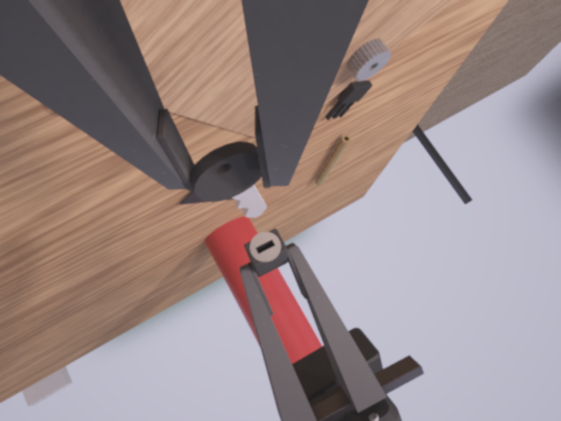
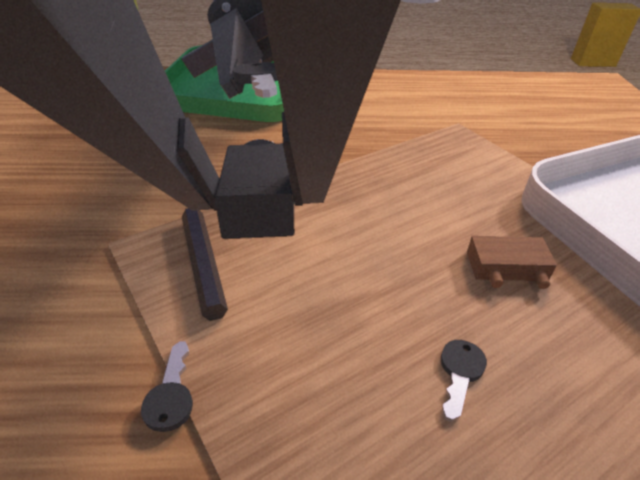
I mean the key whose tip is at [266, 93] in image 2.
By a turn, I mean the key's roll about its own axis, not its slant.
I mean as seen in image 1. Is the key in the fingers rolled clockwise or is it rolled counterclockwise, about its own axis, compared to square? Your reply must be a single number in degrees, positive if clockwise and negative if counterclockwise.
-26
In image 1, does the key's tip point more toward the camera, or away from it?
away
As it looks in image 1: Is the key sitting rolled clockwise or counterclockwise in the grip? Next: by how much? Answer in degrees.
26 degrees counterclockwise
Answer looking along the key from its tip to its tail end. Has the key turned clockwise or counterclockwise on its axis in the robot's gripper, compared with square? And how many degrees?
26 degrees clockwise
